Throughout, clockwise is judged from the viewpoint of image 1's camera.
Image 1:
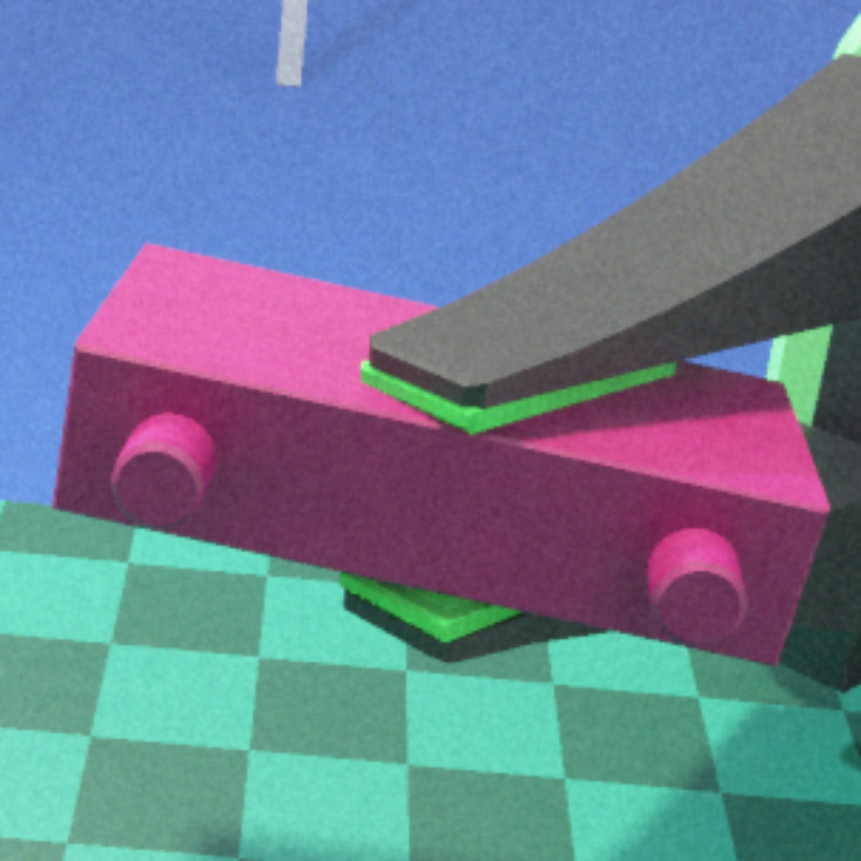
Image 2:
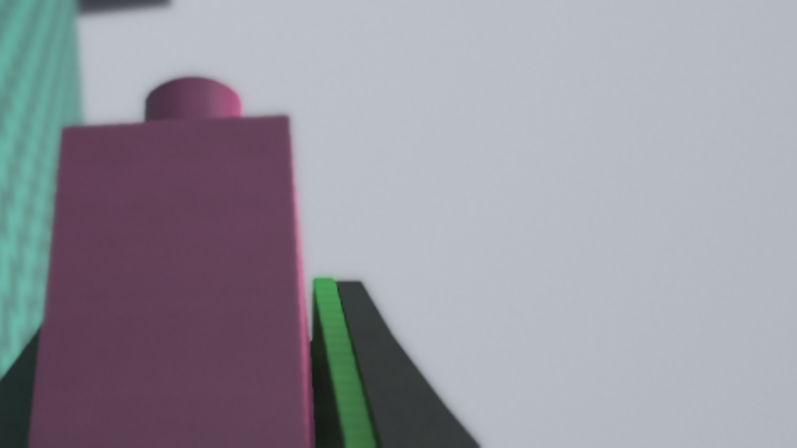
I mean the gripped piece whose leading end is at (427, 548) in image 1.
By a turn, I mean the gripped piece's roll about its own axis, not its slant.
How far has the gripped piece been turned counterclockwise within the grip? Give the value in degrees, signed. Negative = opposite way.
-5.8
